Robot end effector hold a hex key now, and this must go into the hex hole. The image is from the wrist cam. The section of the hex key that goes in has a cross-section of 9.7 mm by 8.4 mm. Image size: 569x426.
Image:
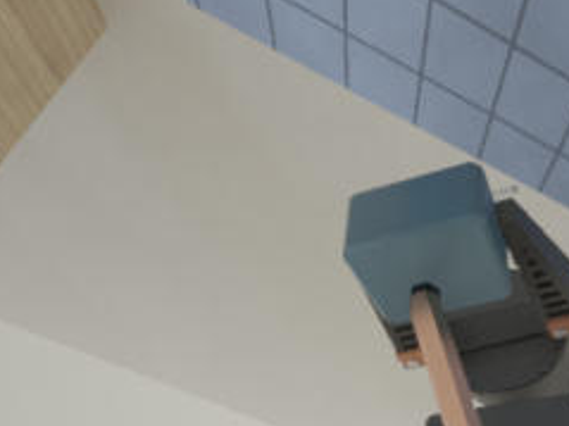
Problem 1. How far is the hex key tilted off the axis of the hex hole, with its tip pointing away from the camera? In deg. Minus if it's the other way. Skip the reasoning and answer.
-3
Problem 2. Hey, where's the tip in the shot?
[422, 300]
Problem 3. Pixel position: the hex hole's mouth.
[425, 294]
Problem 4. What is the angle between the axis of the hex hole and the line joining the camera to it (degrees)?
45 degrees
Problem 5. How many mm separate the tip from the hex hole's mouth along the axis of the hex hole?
1.2 mm
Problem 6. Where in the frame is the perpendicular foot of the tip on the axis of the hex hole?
[425, 297]
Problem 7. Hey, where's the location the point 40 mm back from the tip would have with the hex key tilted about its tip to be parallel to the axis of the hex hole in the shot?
[421, 415]
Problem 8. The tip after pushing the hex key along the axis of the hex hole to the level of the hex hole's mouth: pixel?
[422, 297]
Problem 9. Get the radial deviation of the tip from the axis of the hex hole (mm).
1.5 mm
